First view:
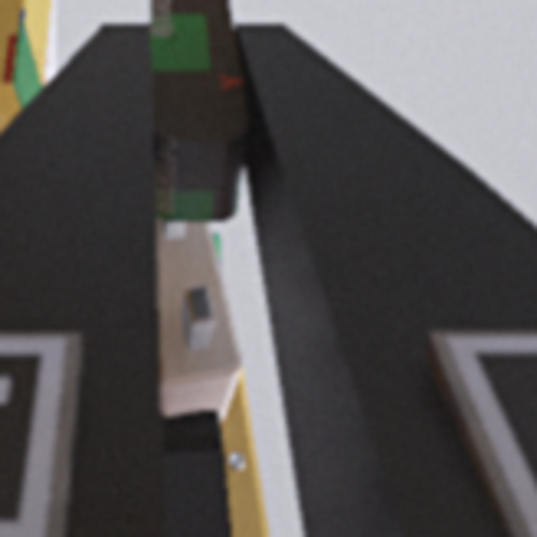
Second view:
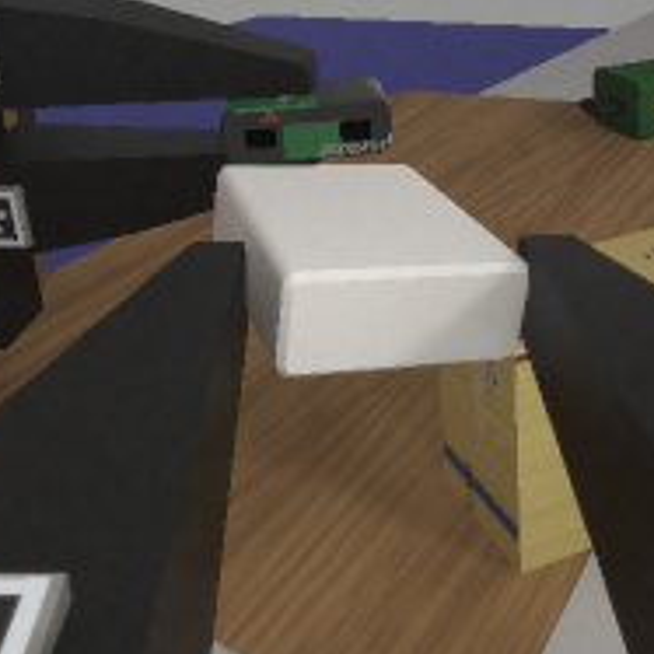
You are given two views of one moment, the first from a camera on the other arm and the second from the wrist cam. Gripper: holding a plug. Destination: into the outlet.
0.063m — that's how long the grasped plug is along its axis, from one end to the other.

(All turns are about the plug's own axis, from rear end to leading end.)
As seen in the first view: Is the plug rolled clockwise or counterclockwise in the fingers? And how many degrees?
7° counterclockwise
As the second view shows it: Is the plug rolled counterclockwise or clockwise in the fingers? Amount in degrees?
7° clockwise
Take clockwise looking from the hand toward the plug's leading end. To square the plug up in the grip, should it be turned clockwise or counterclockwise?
counterclockwise
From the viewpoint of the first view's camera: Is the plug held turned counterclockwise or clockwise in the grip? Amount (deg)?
7° counterclockwise
